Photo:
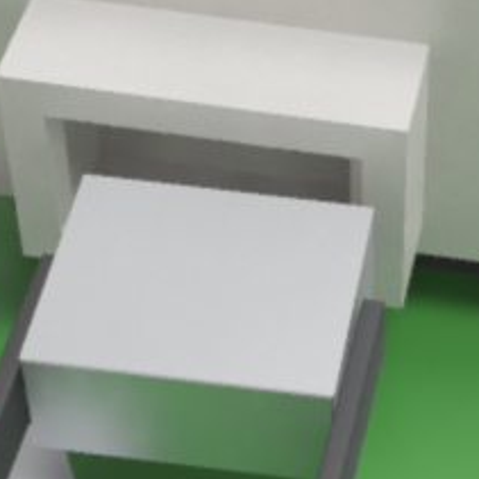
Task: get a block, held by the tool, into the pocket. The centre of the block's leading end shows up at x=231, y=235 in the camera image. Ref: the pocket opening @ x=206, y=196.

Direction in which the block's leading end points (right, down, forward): [0.12, -0.74, 0.66]
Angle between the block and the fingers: 1.9°
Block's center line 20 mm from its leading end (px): x=204, y=335
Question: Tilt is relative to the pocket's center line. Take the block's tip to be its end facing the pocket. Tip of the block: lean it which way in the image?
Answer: Right
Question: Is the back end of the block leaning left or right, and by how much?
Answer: Right, 1.9°
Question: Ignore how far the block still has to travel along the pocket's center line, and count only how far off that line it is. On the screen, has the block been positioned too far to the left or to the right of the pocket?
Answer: It has been positioned too far to the right.
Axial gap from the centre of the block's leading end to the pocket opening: 7.0 mm
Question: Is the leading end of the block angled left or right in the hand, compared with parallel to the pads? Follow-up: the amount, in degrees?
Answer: 1.8° left
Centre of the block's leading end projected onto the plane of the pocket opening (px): x=242, y=203
